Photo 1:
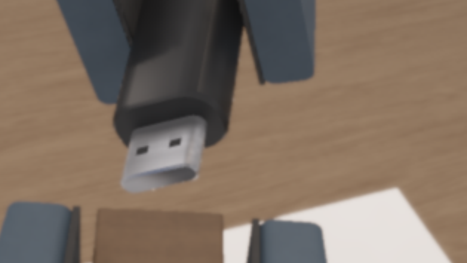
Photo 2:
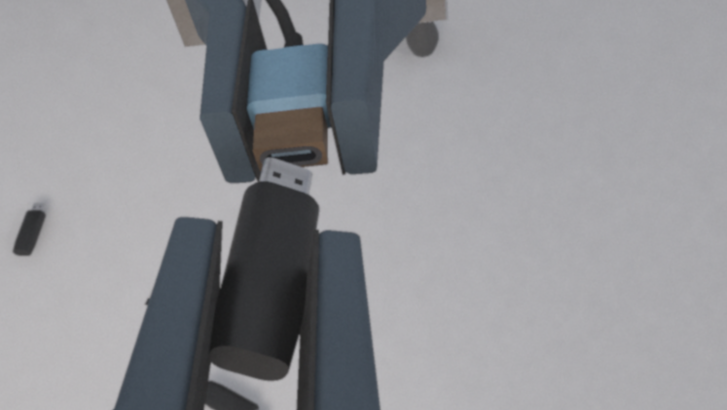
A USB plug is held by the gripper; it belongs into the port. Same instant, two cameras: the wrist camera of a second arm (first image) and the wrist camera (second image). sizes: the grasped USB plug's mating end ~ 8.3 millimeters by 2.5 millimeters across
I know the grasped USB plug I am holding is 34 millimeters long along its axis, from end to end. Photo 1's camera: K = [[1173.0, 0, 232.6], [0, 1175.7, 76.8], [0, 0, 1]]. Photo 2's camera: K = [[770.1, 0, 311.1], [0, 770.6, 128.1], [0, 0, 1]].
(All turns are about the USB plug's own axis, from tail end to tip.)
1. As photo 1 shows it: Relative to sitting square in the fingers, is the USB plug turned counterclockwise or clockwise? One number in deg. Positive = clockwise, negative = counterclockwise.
-14

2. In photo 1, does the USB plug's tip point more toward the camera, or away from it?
toward

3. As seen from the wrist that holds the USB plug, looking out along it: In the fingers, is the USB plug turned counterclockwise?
no
